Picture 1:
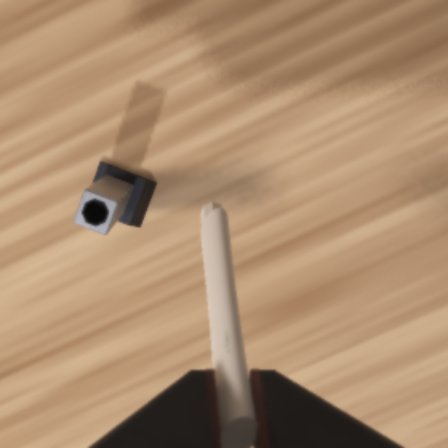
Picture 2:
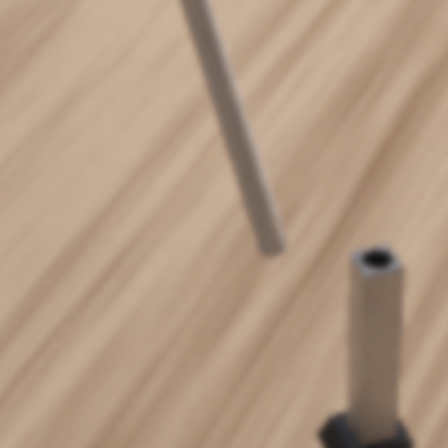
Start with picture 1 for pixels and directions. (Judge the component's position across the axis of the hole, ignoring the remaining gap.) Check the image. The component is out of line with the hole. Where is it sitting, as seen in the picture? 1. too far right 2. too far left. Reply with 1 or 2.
1
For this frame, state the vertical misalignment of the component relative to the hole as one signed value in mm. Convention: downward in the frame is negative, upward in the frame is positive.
+2.4 mm
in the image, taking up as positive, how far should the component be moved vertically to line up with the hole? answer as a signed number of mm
-2.4 mm
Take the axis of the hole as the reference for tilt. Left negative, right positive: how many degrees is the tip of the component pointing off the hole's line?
-3°
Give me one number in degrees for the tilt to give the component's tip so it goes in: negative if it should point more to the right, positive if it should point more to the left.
-3°
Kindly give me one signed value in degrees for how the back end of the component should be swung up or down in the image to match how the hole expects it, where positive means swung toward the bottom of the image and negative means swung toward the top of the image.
-20°
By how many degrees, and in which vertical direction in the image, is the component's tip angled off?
20° up
